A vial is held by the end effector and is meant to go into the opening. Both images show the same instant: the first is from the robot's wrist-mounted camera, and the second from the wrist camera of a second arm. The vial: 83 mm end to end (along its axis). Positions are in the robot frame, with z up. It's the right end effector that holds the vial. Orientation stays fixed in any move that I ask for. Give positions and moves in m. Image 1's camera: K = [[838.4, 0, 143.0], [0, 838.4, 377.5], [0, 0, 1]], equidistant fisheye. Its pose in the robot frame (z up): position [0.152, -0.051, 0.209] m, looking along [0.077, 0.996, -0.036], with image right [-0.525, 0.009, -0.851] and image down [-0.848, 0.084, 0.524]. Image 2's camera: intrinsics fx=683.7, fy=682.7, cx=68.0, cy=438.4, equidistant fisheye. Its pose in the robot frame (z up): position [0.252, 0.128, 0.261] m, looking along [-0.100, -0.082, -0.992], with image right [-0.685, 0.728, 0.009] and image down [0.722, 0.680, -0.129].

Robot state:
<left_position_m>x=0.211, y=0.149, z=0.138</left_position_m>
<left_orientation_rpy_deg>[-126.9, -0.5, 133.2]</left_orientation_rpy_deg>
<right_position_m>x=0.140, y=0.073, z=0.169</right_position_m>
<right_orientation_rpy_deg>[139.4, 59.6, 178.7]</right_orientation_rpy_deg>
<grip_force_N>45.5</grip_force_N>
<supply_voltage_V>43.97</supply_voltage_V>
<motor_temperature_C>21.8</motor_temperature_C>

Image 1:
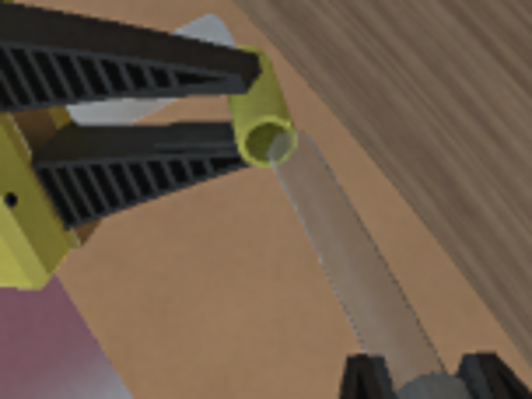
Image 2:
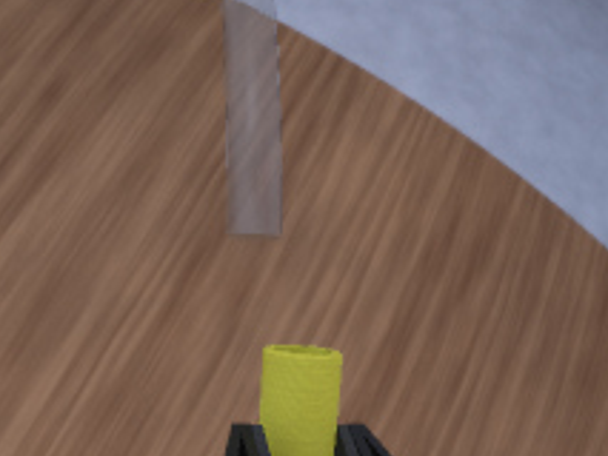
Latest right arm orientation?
[139.4, 59.6, 178.7]

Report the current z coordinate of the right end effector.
0.169
